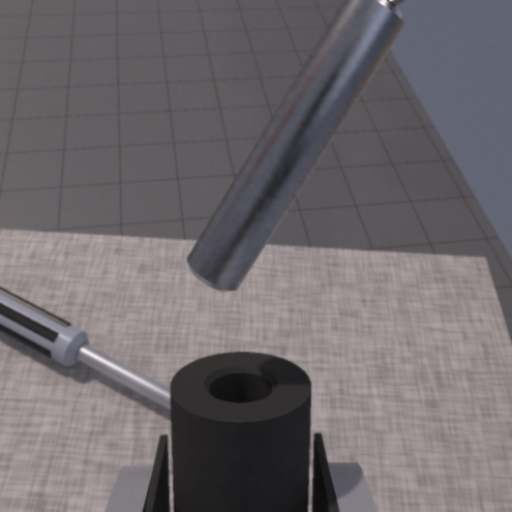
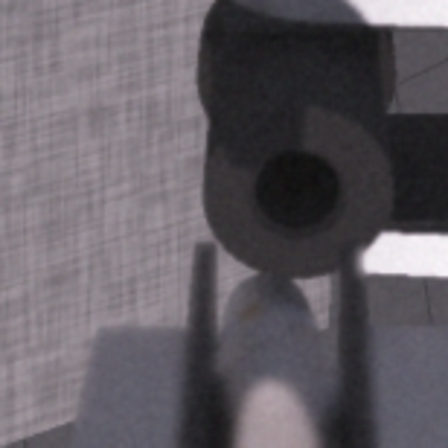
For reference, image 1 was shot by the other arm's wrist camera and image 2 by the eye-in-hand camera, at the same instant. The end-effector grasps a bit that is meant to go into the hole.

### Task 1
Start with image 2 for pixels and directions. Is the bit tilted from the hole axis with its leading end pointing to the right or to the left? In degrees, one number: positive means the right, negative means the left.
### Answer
-1

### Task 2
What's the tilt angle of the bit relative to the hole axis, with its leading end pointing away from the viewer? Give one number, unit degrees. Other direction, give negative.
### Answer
31

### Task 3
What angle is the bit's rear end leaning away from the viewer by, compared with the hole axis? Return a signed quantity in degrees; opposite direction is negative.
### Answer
-31

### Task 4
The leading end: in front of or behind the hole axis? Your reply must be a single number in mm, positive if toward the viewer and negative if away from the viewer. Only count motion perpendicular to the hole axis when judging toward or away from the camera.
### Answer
-4

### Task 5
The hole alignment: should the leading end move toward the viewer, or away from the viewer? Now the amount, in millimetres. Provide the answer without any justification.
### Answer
4 mm toward
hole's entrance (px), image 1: [240, 383]
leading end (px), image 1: [210, 277]
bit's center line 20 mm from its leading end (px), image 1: [303, 126]
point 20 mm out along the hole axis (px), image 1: [240, 213]
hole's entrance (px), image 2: [297, 194]
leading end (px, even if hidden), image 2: [267, 319]
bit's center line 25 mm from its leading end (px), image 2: [269, 348]
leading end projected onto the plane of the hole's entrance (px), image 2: [268, 231]
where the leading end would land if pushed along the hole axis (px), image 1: [211, 373]

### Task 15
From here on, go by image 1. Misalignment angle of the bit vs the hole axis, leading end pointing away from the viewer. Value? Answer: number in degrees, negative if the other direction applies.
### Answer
2

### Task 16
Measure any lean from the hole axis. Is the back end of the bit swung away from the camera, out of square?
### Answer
No

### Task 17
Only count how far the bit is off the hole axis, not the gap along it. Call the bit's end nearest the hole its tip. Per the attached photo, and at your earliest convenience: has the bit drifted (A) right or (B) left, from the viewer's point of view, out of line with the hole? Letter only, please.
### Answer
B

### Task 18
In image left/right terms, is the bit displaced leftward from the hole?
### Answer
Yes
